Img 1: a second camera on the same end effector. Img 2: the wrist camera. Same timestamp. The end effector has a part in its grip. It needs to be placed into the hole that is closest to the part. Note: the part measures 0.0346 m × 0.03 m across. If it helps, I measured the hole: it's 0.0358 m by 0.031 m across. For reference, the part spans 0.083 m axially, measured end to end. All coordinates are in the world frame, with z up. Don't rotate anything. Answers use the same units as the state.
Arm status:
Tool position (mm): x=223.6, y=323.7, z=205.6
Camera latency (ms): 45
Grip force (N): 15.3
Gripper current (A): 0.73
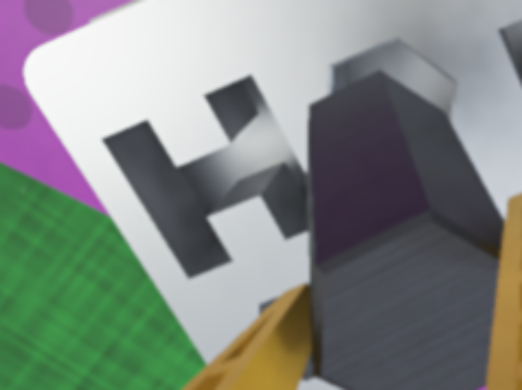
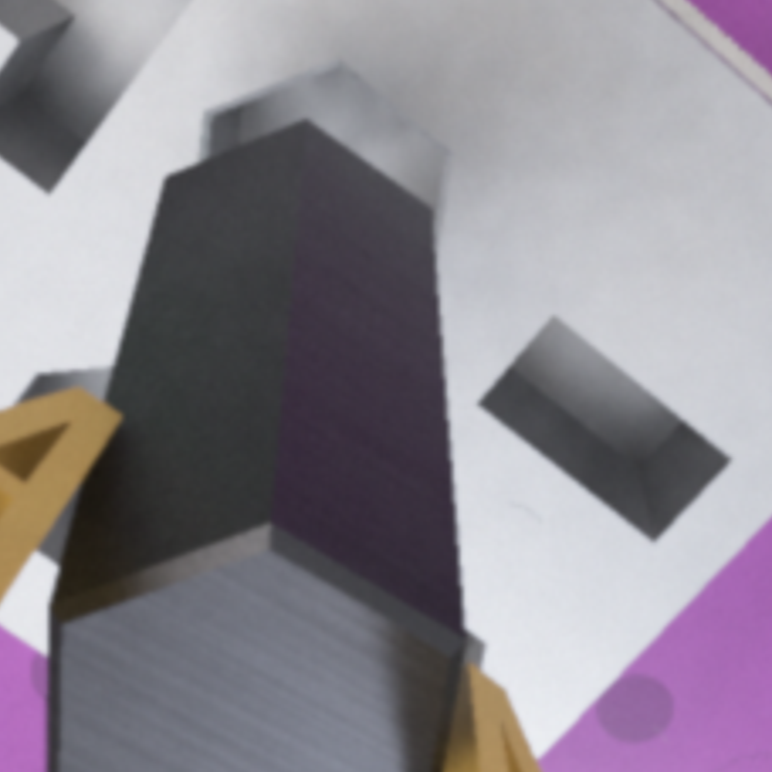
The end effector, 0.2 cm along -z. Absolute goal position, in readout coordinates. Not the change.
x=223.6, y=323.7, z=203.6
